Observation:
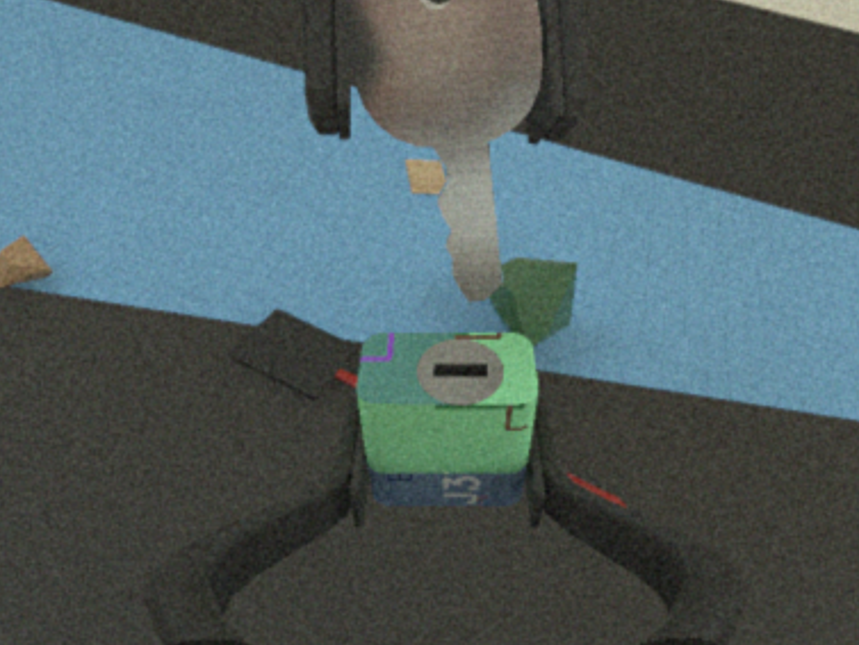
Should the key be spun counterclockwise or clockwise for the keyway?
Counterclockwise
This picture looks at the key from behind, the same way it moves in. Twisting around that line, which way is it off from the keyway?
Clockwise.
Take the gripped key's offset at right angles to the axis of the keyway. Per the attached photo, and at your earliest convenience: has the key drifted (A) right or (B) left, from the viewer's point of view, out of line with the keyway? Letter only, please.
A
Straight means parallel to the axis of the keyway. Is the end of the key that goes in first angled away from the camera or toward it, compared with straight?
toward
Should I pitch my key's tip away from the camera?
Yes.
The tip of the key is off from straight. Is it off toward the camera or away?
toward
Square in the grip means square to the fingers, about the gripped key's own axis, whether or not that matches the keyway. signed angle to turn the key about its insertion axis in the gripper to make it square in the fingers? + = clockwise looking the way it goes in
-14.1°
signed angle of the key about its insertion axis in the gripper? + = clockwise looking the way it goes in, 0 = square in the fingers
+14.1°
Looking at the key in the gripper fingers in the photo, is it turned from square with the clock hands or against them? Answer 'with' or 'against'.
with
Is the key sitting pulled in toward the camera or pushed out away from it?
Pushed out away from the camera, 5 mm.
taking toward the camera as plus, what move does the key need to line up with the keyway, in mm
+5 mm
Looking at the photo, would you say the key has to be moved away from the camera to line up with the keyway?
No
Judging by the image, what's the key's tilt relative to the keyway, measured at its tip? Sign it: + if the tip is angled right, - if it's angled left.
8.1°
